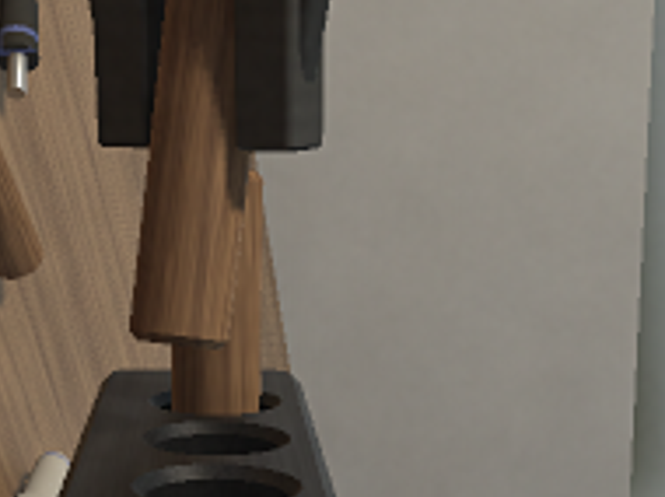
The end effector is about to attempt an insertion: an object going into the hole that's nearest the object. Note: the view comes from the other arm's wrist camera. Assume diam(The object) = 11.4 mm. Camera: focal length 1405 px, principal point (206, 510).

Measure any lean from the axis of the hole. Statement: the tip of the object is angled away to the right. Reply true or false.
false
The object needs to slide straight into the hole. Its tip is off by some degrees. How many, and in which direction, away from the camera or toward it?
10 degrees, toward the camera.
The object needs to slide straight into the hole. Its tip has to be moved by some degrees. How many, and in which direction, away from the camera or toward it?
10 degrees, away from the camera.
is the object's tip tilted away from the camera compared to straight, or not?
no
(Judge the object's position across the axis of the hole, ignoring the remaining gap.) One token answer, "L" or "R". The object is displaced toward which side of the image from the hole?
L
